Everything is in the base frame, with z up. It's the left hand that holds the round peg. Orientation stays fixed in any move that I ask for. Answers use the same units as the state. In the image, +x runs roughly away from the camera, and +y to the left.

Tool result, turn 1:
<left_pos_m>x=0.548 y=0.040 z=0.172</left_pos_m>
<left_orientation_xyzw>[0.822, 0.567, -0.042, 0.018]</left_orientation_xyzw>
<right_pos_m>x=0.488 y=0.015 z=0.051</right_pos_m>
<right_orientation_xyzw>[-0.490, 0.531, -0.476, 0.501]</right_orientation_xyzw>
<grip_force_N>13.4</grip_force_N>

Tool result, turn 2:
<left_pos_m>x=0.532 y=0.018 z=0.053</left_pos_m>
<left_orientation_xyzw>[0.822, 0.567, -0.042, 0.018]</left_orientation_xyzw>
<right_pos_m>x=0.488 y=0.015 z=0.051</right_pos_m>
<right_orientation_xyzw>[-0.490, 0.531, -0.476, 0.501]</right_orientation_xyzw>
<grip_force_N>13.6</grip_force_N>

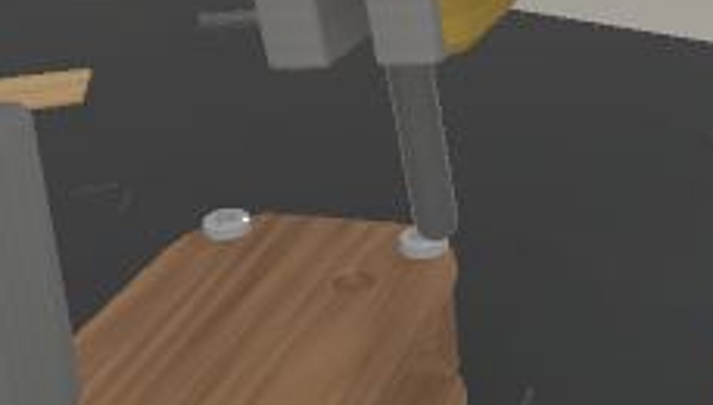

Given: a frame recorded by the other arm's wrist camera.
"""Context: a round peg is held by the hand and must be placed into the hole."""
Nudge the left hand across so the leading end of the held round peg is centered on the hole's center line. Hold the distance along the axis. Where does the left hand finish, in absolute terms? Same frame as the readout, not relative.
x=0.537 y=0.029 z=0.053
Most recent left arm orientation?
[0.822, 0.567, -0.042, 0.018]
